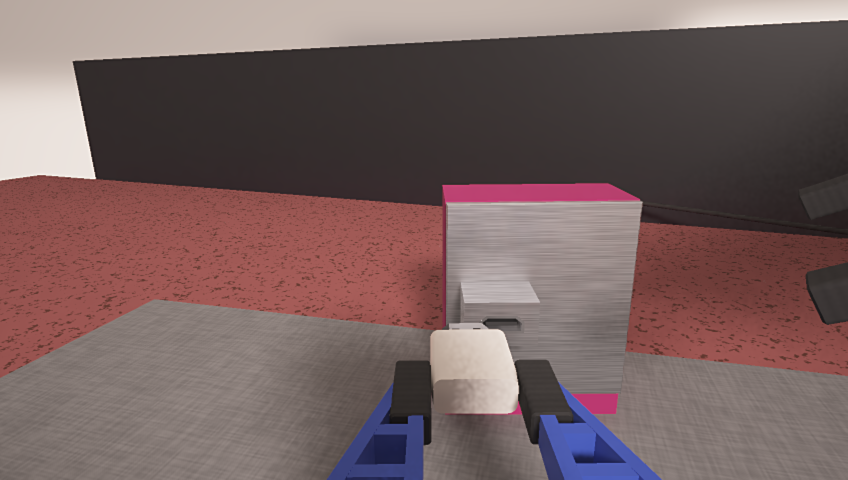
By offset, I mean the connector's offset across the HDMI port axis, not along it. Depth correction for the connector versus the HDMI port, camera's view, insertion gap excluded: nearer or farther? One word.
farther
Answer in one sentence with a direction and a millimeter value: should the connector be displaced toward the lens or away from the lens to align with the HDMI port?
It should be displaced 13.8 mm away from the lens.
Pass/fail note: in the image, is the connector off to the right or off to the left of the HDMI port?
Off to the left
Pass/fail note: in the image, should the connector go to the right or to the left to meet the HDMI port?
To the right
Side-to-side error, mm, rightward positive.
-11.8 mm
